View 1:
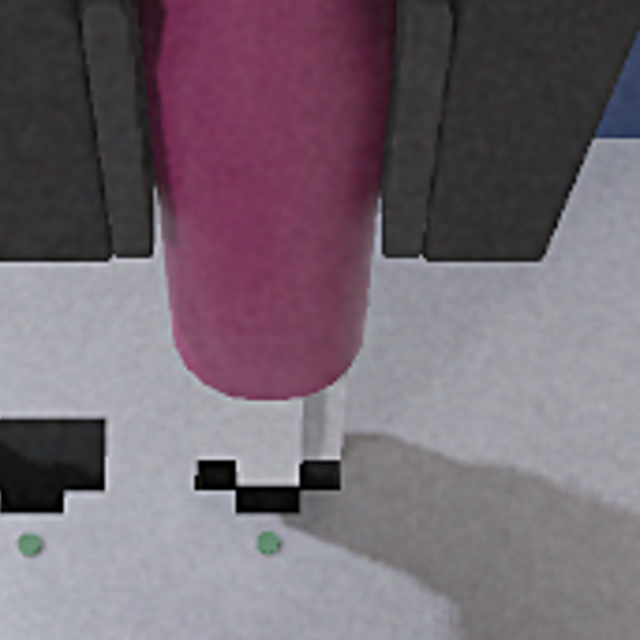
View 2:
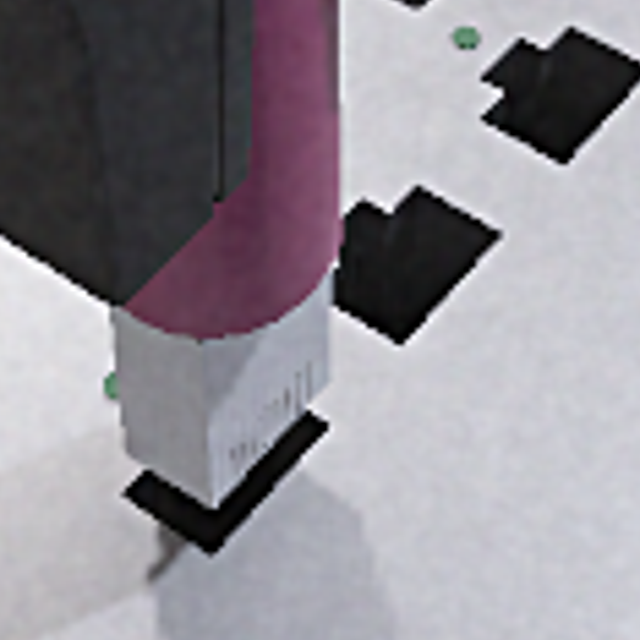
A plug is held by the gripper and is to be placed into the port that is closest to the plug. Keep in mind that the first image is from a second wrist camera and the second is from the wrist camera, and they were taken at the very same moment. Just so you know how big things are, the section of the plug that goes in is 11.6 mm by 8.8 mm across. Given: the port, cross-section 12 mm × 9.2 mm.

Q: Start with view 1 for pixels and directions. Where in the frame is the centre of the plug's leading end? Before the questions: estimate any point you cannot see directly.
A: (268, 423)

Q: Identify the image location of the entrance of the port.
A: (267, 453)

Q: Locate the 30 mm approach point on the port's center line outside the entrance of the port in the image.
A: (263, 214)

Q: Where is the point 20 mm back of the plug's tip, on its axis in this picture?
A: (268, 286)

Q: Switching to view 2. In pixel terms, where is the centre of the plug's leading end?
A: (229, 418)

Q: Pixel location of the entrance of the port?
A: (227, 459)

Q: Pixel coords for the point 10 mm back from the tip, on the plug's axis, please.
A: (222, 307)

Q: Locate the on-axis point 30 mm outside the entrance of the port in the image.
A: (241, 122)

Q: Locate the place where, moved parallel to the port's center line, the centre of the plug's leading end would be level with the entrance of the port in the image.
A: (227, 461)

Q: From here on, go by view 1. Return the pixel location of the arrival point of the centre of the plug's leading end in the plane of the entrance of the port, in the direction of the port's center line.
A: (268, 452)

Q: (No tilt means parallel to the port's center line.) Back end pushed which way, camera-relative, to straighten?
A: Away from the camera.

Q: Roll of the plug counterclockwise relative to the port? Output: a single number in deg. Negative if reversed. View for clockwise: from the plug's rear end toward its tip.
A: 0
